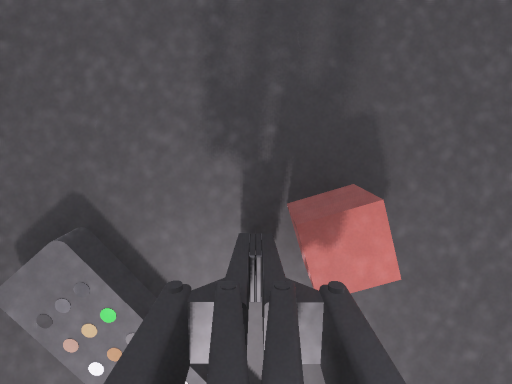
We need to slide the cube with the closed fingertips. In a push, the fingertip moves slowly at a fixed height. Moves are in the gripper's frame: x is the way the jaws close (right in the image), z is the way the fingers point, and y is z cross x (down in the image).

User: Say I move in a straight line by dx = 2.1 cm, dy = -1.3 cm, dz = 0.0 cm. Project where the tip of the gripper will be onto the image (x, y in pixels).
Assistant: (302, 225)

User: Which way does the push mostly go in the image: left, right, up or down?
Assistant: right

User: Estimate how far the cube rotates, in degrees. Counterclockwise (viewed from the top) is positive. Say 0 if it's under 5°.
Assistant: -18

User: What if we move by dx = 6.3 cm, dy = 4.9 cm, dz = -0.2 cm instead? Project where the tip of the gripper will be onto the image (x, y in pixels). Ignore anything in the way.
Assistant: (383, 349)

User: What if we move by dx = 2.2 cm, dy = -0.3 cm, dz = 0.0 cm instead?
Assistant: (304, 247)
